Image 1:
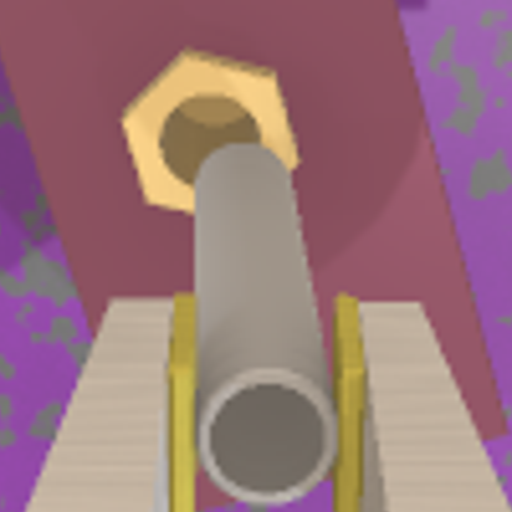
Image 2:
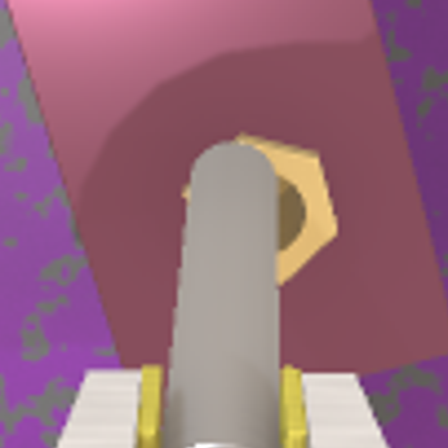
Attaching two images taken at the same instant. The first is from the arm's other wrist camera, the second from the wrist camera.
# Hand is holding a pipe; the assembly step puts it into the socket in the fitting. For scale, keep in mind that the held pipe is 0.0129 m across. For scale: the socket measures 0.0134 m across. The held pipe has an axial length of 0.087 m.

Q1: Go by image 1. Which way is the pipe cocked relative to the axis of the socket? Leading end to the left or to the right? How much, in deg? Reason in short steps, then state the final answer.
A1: Leading end at [243, 189]
50 mm back along its center line: [255, 309]
If it were straight, that would be at [241, 350]
The difference has a component of 12.2 px to the right
At about 9.37 px/mm, that's 12.2 / 9.37 = 1.3 mm
Its back end leans asin(1.3 / 50) = 1° that way, so its leading end points to the left
Answer: Left, 1°
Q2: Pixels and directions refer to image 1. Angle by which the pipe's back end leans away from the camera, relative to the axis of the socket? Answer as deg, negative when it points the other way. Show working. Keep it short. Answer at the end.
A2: If it were straight, the pipe would be seen about 20° from end-on
It's seen about 15° from end-on
Its back end leans 20 - 15 = 5° nearer to the camera, so its leading end points further from the camera
Answer: -5
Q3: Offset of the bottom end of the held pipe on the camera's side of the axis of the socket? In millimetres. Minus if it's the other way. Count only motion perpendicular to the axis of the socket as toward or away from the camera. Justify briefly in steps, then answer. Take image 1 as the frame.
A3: Image 1: leading end at [243, 189], socket at [210, 142]
Image 2: leading end at [233, 181], socket at [261, 214]
Let g be the gap along the axis, d the offset away from image 1's camera, and s the offset to the right in image 1
s ≈ 4.6 mm
In image 1 it looks 5.9 mm out along the axis: 0.32 g + 0.95 d - 0.03 s = 5.9
In image 2 it looks -5.3 mm out along the axis: 0.31 g - 0.94 d - 0.13 s = -5.3
Solving: g = 2.0 mm, d = 5.7 mm
Answer: -5.7
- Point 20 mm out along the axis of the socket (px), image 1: [207, 194]
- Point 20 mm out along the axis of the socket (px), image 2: [265, 257]
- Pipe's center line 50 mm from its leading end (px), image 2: [226, 335]
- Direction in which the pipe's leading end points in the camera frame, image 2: [0.03, -0.39, 0.92]
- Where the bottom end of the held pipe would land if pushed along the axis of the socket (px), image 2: [233, 177]
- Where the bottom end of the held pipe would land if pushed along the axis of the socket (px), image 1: [243, 184]
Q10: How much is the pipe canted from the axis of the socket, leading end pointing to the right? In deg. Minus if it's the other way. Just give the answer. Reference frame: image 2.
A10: 2
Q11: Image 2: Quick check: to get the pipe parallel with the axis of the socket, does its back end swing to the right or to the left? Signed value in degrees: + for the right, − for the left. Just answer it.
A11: 2
